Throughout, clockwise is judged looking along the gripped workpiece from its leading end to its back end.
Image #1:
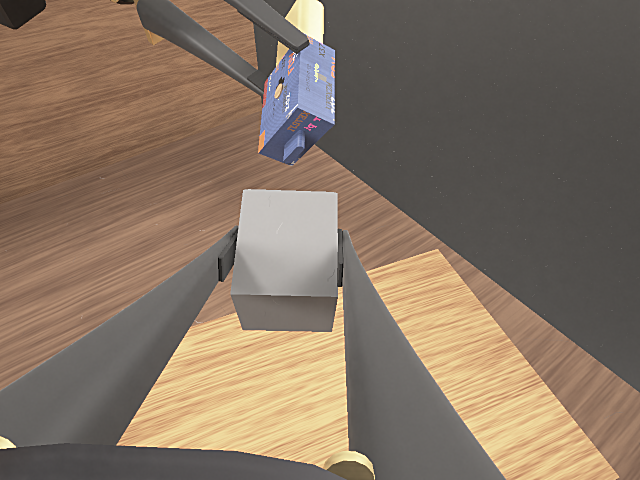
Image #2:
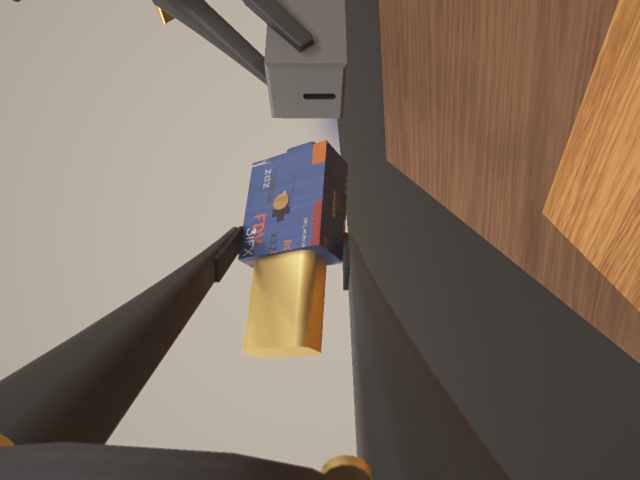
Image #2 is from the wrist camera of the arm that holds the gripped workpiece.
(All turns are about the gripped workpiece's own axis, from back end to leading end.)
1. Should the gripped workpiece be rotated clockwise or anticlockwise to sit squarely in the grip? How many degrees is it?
Anticlockwise, 30.9°
